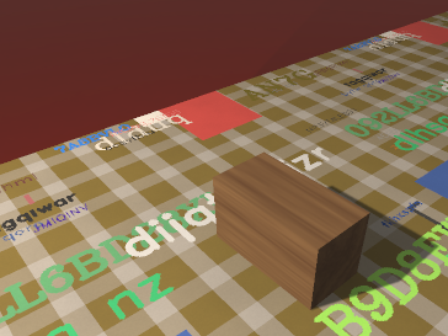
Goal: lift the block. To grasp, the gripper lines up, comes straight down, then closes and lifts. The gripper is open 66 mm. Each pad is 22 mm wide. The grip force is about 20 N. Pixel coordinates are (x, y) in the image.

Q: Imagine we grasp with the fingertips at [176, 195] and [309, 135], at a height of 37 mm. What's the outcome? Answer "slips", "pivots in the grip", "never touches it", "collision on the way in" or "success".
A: never touches it
